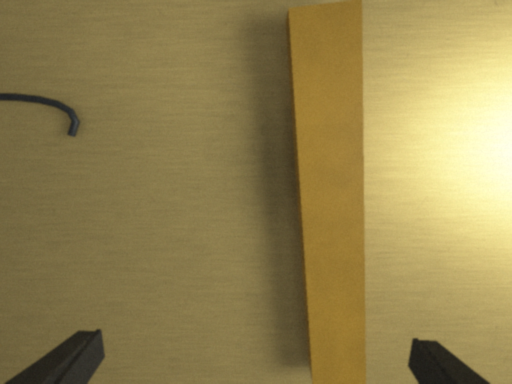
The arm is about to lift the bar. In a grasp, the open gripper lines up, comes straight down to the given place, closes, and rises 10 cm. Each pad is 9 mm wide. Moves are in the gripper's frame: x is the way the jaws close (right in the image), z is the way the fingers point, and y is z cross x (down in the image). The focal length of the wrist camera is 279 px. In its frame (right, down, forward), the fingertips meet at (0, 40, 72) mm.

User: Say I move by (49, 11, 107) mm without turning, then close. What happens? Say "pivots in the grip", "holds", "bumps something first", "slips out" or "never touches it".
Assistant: never touches it

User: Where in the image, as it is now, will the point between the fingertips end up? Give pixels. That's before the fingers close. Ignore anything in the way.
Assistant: (335, 234)

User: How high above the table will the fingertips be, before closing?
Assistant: 22 mm
